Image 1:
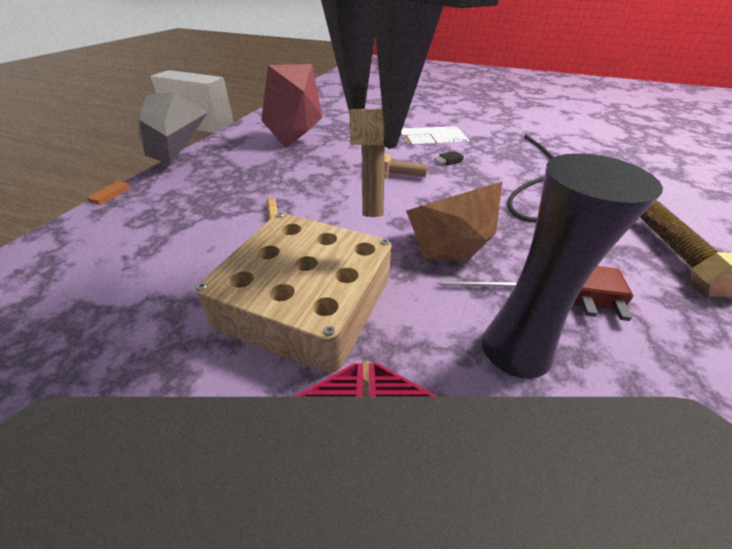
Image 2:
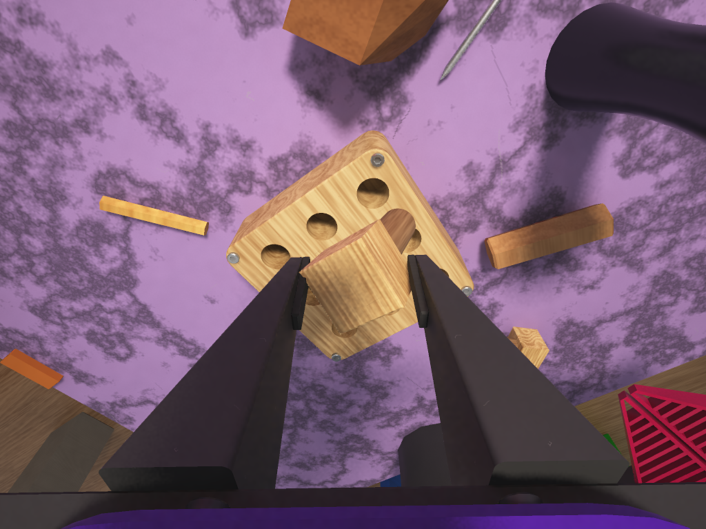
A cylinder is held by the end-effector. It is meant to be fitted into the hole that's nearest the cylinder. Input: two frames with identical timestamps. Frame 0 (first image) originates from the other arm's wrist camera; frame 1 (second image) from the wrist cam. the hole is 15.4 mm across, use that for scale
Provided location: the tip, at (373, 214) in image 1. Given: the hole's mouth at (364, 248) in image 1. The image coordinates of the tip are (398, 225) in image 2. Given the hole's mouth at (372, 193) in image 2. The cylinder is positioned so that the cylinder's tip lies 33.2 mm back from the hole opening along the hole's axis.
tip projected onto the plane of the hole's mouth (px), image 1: (371, 255)
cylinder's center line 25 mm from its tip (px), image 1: (373, 174)
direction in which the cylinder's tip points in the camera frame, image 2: [0.30, -0.37, 0.88]
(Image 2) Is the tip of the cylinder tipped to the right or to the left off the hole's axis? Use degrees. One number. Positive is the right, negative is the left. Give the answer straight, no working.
16
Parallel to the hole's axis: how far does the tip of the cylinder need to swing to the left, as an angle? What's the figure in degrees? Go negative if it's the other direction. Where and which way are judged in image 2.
16
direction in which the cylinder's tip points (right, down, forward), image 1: [0.01, 0.93, 0.37]
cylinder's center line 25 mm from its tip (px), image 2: (383, 245)
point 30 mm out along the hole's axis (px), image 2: (376, 222)
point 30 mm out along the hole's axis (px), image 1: (365, 212)
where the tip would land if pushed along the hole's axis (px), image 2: (391, 193)
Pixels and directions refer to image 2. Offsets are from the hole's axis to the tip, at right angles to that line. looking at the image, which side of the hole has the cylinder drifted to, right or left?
right
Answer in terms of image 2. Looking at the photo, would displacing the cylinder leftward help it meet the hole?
Yes
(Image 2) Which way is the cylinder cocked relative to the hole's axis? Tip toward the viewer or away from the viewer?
away
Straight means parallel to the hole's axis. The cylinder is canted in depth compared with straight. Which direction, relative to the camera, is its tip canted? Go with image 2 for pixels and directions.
Away from the camera
